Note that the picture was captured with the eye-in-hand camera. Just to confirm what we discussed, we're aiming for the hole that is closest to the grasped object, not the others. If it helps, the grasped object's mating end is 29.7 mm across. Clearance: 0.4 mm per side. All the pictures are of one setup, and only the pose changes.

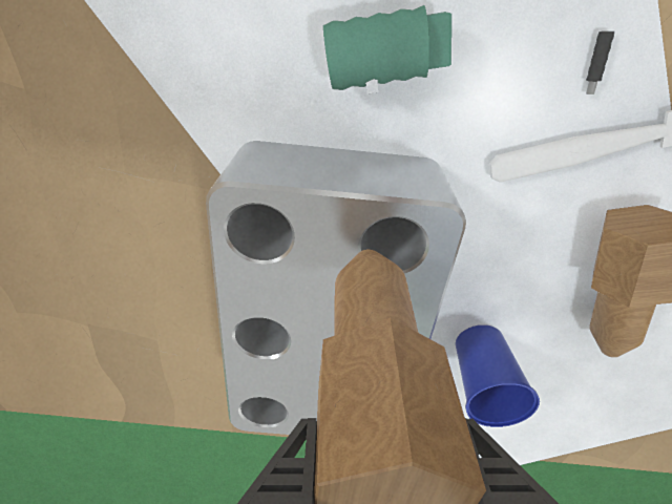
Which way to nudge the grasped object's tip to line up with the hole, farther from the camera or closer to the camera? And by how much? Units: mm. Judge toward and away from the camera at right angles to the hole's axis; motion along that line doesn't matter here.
0.4 mm closer
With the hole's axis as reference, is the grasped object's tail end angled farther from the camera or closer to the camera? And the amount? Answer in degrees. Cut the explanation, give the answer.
2° farther
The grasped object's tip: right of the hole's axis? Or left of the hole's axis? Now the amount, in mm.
12.2 mm left
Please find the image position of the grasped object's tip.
(367, 260)
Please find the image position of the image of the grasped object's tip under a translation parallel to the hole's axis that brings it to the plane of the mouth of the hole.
(367, 251)
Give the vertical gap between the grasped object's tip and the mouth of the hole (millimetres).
7.8

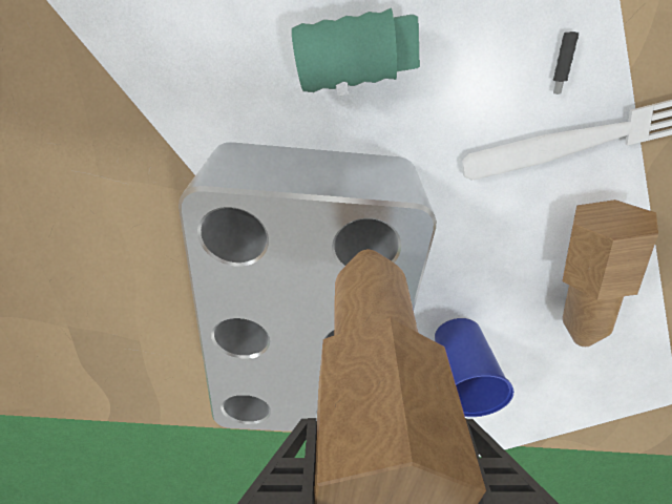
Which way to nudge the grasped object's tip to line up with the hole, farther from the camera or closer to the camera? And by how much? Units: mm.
0.0 mm
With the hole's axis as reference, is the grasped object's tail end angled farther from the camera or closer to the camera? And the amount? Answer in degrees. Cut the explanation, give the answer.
0°
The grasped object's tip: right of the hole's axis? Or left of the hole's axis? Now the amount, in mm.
0.0 mm
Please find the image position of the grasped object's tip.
(367, 260)
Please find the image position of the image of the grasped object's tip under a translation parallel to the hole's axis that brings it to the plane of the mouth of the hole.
(366, 247)
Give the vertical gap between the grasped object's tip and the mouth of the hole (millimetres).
10.0

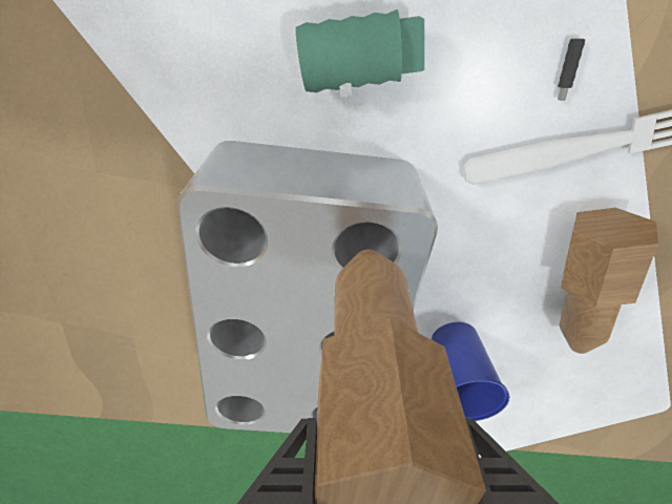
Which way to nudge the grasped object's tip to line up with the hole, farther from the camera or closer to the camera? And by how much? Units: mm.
0.3 mm farther
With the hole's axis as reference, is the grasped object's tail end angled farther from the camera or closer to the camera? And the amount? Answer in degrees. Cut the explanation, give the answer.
0°
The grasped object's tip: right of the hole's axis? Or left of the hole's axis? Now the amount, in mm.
0.2 mm right
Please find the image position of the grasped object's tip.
(367, 260)
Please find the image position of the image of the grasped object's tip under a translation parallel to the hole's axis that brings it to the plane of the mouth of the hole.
(366, 250)
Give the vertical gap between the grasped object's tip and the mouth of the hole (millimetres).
7.6

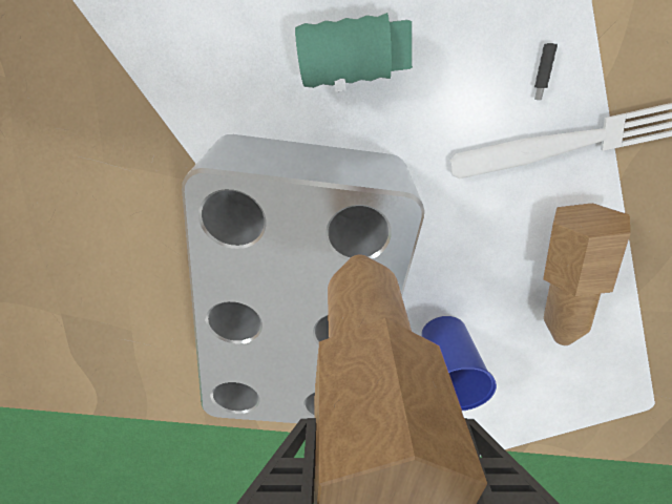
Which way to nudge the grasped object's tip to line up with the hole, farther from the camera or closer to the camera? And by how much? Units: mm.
3.3 mm closer
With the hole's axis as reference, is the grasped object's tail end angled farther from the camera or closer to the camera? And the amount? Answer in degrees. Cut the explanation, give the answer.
1° farther
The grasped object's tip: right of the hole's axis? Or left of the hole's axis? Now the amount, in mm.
0.9 mm left
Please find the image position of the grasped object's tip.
(359, 265)
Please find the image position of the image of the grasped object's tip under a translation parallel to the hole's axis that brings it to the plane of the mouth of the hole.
(357, 240)
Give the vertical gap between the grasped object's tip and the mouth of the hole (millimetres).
22.7

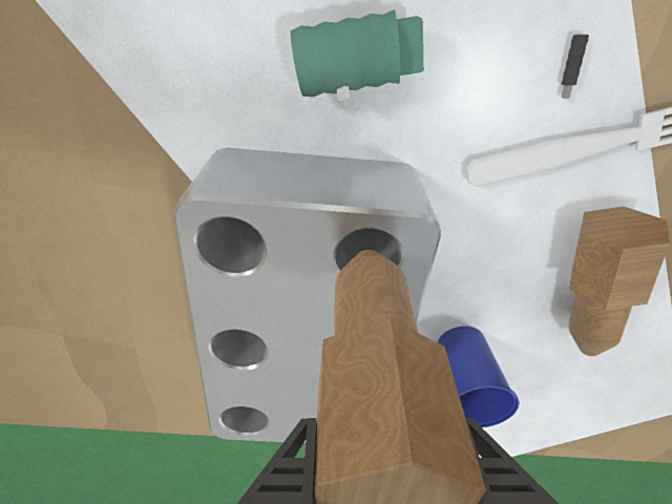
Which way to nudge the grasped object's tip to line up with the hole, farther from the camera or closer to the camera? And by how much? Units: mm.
0.0 mm
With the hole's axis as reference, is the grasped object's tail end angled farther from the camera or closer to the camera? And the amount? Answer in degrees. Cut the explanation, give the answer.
0°
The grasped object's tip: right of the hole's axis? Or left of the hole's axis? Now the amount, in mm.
0.4 mm left
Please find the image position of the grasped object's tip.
(367, 260)
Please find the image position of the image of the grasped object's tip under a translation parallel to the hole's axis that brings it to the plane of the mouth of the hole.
(367, 258)
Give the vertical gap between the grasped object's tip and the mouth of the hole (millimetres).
2.1
